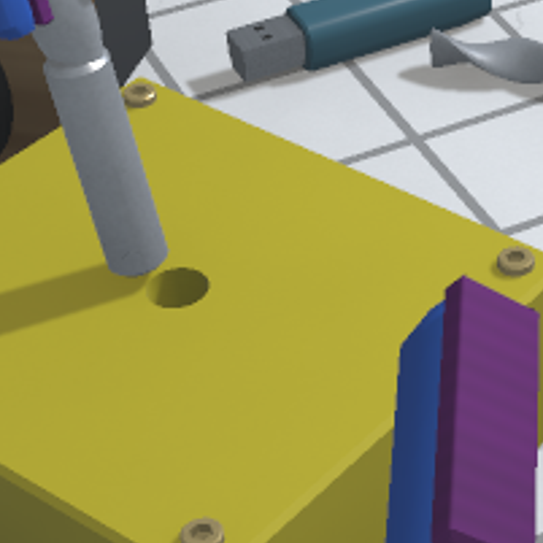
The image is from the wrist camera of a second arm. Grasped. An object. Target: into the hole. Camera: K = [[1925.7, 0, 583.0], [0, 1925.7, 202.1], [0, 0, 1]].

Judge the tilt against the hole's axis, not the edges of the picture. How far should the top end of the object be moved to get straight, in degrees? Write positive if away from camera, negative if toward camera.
-4°

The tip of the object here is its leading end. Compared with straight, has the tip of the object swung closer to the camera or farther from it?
closer

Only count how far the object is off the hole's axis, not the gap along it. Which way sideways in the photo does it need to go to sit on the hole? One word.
right

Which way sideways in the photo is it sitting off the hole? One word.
left

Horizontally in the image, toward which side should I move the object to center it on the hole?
The right.

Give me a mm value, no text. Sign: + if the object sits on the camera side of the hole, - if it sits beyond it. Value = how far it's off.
-4.8

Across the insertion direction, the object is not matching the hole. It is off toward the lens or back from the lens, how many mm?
Back from the lens, 4.8 mm.

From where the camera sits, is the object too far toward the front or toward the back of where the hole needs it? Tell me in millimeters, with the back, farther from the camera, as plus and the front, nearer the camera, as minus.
+4.8 mm

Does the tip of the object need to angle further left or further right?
Further left

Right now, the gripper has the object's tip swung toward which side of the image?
Right
